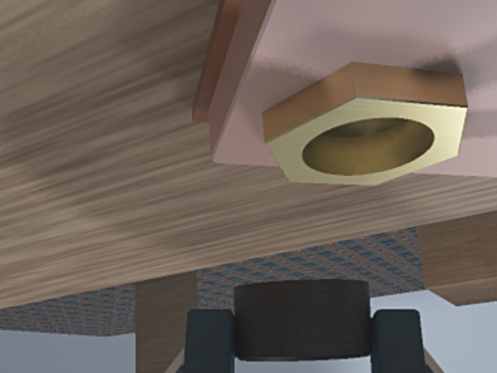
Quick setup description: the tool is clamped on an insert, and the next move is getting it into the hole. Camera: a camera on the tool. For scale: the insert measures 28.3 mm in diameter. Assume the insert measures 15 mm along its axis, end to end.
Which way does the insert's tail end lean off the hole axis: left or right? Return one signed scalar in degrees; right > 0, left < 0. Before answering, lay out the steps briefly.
Leading end at (301, 285)
10 mm back along its center line: (302, 334)
If it were straight, that would be at (305, 333)
The difference has a component of 2.6 px left
At about 4.83 px/mm, that's 2.6 / 4.83 = 0.5 mm
Its tail end leans asin(0.5 / 10) = 3° that way, so its leading end points right
Answer: -3
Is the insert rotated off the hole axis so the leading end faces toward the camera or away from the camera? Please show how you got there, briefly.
If it were straight, the insert would be seen about 80° from end-on
It's seen about 85° from end-on
Its tail end leans 85 - 80 = 5° away from the camera, so its leading end points toward the camera
Answer: toward
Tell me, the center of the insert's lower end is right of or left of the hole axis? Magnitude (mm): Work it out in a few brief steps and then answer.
Leading end at (301, 285), hole at (367, 149)
Gap along the axis ≈ 37.6 mm
Pushed straight in, it lands at (287, 122)
Its miss has a component of 76.5 px left
Scale that way ≈ 4.15 px/mm
Offset = 76.5 / 4.15 = 18.4 mm
Answer: 18.4 mm left
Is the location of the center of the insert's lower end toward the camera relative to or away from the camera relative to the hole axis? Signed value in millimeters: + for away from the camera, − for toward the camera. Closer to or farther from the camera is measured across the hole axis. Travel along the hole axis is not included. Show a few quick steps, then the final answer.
Leading end at (301, 285), hole at (367, 149)
Gap along the axis ≈ 37.6 mm
Pushed straight in, it lands at (287, 122)
Its miss has a component of 36.9 px toward the camera
Scale that way ≈ 1.83 px/mm
Offset = 36.9 / 1.83 = 20.2 mm
Answer: -20.2
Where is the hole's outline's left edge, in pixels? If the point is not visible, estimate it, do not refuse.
(302, 158)
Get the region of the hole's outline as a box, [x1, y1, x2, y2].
[301, 117, 434, 175]
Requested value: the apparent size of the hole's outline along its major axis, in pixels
135
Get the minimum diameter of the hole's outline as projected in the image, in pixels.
54
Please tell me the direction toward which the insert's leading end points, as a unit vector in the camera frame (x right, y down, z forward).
[-0.04, -0.99, 0.14]
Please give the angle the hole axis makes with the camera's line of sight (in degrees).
66
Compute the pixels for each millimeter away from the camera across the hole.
1.6
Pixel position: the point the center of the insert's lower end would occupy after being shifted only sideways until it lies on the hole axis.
(384, 293)
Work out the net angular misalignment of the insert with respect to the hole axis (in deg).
6
